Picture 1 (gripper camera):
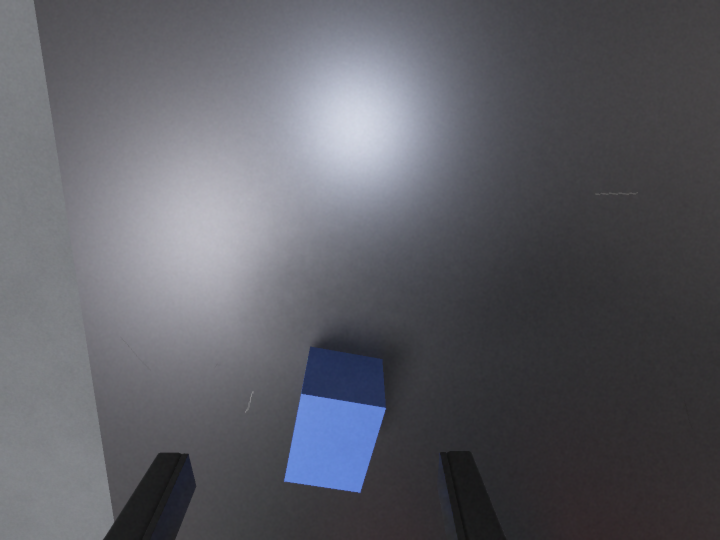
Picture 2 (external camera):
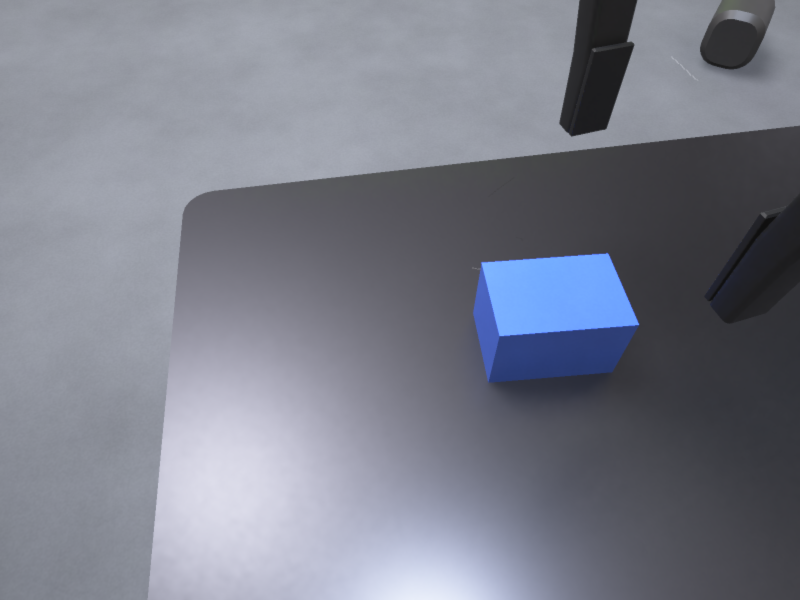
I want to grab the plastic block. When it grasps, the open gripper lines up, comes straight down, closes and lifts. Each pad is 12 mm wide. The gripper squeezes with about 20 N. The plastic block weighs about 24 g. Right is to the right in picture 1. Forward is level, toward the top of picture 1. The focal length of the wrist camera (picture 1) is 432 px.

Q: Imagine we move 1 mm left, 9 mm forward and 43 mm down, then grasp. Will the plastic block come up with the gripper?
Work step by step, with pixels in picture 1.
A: Open fingertips: [230, 342] and [416, 341]
Their height above the table: 10 mm
Way in: clear.
Between the pads: nothing. They close 3 mm to the side of it.
Answer: No.
